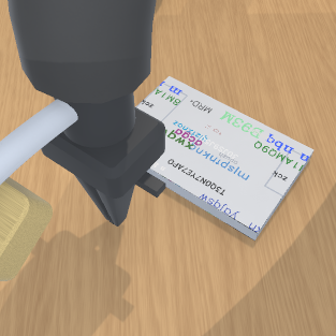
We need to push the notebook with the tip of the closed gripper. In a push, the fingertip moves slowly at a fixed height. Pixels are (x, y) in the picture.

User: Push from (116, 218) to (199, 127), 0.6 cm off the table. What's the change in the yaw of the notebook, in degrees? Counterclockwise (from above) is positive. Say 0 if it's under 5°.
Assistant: -25
